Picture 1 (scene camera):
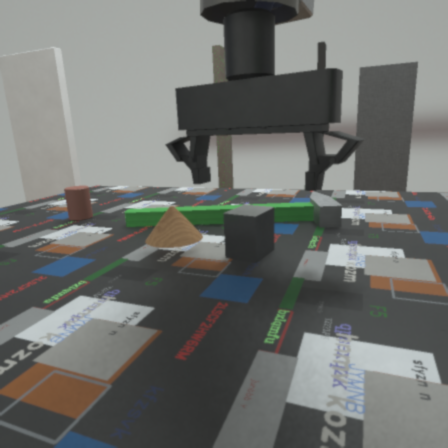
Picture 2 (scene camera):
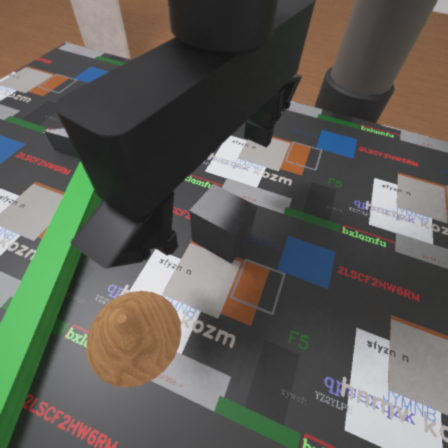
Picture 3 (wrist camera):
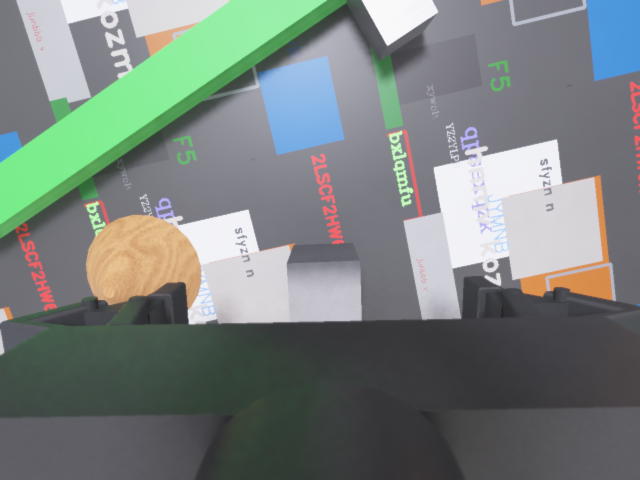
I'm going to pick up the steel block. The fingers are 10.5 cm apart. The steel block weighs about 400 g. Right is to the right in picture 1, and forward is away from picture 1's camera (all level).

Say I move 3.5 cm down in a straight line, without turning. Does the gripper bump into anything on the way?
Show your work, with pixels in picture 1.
Path of the gripper's tip: (252, 185) to (253, 222)
Height above the table: 6.3 cm to 2.9 cm
Nothing is in the way.
Answer: No.
